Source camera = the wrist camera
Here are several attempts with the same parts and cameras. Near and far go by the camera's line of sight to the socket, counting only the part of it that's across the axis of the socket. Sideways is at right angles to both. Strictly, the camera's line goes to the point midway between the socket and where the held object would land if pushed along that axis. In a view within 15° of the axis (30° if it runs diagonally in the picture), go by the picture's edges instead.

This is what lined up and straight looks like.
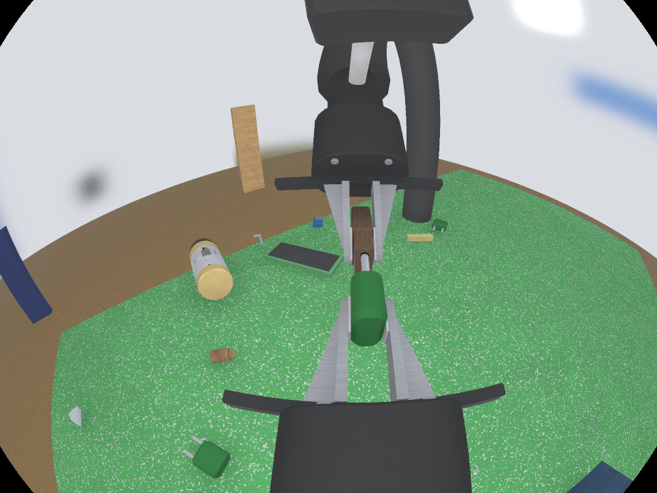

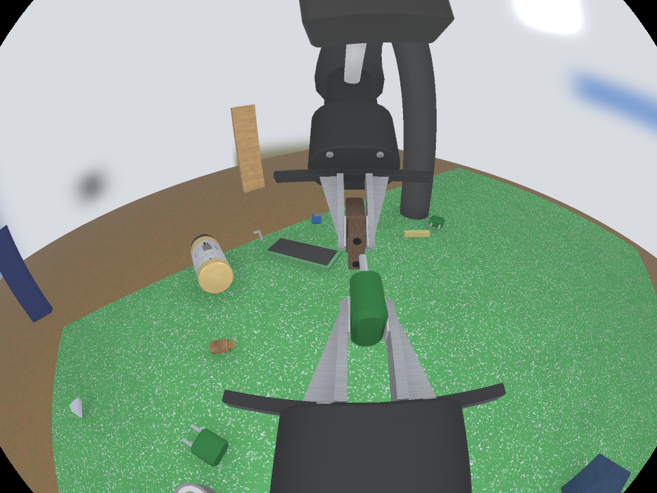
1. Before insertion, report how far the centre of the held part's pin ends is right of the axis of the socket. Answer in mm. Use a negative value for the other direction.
2.4
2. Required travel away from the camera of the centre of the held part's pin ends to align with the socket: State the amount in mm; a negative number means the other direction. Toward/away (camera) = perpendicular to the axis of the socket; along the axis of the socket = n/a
-1.2
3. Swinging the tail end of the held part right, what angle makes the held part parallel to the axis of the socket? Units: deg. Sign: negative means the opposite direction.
-2
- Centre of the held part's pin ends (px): (361, 268)
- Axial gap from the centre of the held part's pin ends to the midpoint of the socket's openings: 12.4 mm

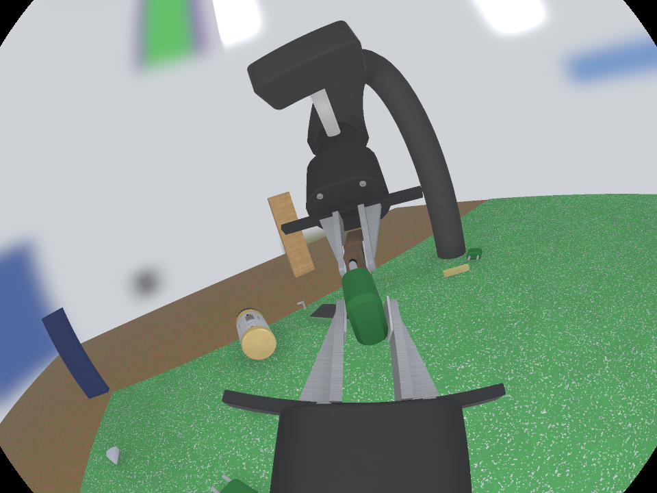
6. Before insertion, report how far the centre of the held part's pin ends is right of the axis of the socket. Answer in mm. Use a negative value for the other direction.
-0.3
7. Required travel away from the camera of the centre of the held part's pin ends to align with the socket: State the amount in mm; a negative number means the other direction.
2.7
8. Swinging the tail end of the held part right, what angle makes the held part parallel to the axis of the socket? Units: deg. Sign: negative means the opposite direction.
-11
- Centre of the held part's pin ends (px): (356, 277)
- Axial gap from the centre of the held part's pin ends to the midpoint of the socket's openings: 6.9 mm

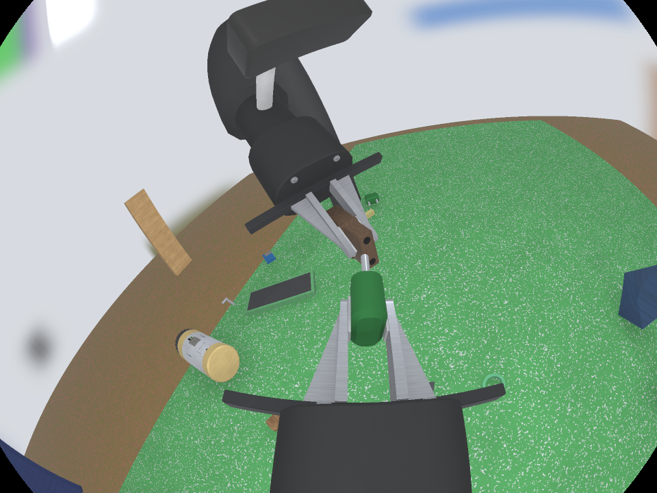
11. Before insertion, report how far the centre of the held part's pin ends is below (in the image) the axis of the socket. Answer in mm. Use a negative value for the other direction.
10.5
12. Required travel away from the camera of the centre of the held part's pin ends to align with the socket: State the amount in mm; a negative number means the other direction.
7.9
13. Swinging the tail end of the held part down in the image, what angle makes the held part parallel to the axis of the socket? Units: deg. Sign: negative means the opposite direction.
-28
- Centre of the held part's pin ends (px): (363, 268)
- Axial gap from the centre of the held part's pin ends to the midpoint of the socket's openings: 11.8 mm

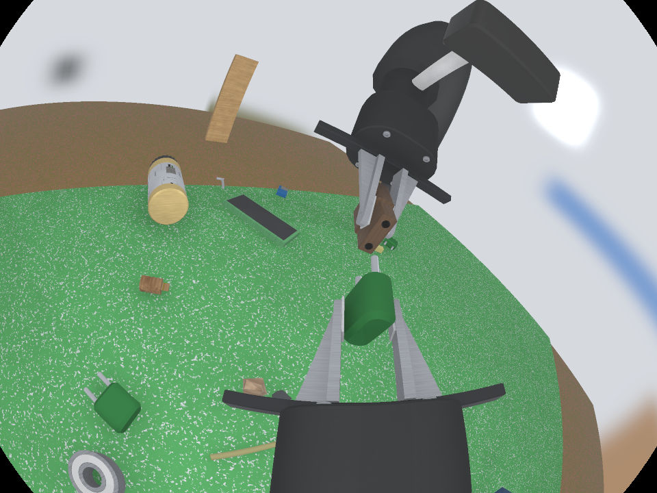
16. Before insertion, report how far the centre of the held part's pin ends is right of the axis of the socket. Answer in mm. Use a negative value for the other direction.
-9.0
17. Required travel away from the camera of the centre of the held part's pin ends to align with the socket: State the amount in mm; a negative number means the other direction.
-11.3
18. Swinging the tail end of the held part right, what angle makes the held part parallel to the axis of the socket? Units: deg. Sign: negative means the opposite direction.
2
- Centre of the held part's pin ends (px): (366, 267)
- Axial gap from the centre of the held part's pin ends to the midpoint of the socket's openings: 14.8 mm

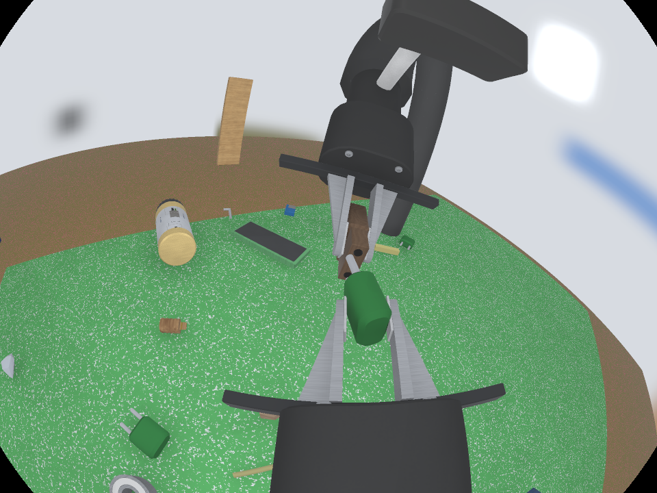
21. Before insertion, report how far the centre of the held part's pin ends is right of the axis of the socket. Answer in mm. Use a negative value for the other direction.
-2.4
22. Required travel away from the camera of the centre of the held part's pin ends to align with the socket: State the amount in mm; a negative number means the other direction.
-0.6
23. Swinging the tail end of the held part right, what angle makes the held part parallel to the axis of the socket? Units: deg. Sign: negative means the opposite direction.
-16
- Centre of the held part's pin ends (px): (348, 268)
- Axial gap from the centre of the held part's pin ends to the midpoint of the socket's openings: 2.4 mm
